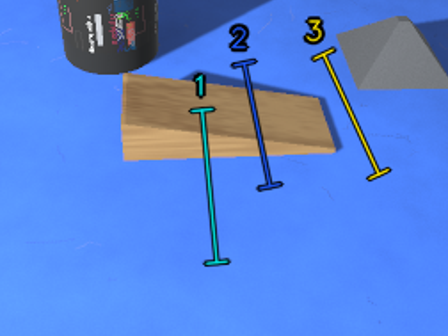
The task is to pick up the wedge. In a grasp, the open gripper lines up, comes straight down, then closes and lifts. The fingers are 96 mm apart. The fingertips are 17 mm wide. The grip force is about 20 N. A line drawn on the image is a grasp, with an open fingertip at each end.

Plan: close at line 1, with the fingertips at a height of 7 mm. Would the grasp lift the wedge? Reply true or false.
false
